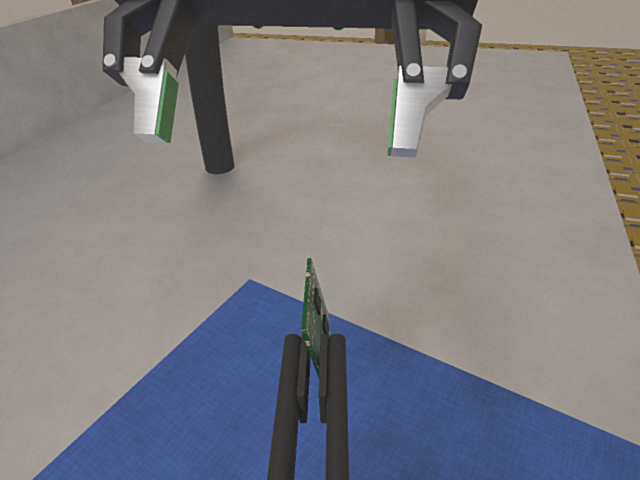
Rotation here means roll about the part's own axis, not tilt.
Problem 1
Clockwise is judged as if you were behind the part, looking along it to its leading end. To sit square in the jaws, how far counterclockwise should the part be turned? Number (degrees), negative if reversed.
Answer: -11
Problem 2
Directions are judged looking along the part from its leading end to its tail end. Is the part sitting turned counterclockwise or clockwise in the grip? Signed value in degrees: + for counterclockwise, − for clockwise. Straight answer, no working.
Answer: -11
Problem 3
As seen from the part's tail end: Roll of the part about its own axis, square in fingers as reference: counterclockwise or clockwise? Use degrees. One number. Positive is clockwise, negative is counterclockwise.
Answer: -11
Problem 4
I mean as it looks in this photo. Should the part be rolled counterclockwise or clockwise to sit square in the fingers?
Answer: clockwise
